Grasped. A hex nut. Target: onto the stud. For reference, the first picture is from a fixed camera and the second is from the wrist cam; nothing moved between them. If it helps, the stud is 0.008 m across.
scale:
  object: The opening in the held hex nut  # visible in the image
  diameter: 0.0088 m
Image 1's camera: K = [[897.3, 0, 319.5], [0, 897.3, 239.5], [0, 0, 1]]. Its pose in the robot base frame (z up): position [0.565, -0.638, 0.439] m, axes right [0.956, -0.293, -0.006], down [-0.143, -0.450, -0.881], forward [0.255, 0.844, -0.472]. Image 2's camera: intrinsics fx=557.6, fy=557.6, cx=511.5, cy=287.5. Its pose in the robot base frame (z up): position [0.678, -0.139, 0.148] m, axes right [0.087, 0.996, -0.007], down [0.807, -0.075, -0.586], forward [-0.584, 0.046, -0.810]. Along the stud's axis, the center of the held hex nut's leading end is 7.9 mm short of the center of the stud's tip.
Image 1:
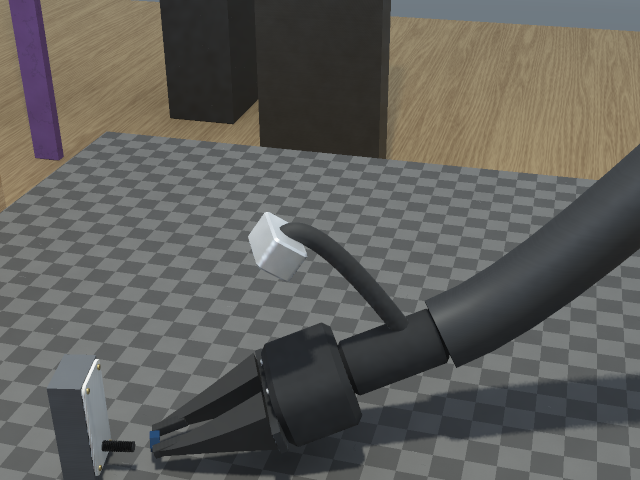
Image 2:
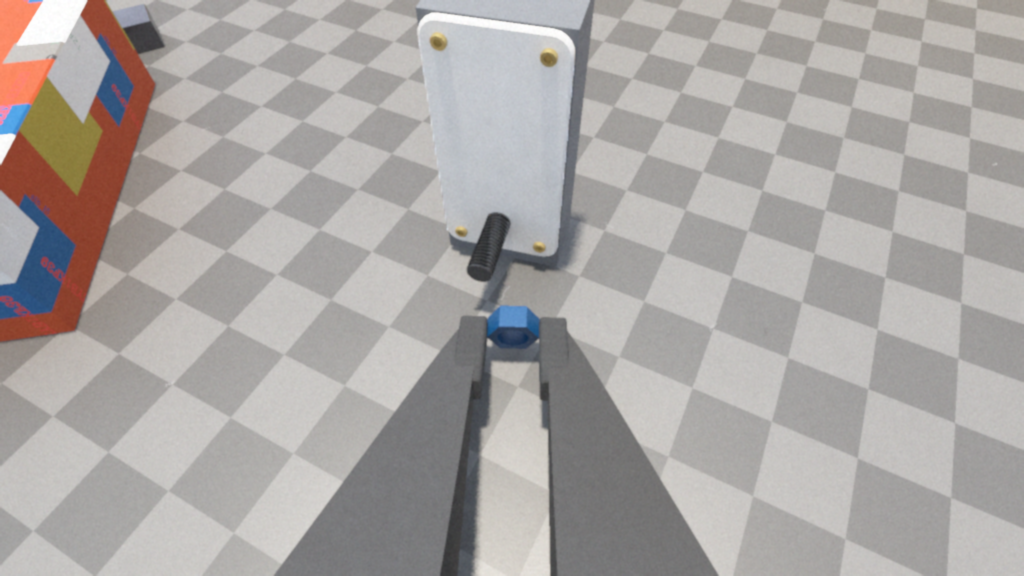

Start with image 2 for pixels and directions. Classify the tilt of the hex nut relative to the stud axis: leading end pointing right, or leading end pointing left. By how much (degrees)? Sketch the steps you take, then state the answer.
Leading end at (513, 317)
10 mm back along its center line: (512, 348)
If it were straight, that would be at (504, 346)
The difference has a component of 8.4 px right
At about 3.62 px/mm, that's 8.4 / 3.62 = 2.3 mm
Its back end leans asin(2.3 / 10) = 13° that way, so its leading end points left
Answer: 13° left
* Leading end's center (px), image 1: (150, 441)
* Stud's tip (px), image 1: (133, 446)
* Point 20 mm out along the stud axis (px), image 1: (162, 447)
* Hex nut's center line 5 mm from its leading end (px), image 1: (157, 441)
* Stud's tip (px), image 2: (478, 274)
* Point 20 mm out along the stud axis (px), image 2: (456, 331)
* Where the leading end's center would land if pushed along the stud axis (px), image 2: (520, 295)
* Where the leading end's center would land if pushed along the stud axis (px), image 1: (138, 441)

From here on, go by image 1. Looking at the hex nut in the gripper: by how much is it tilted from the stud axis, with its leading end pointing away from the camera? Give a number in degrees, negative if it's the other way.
-12
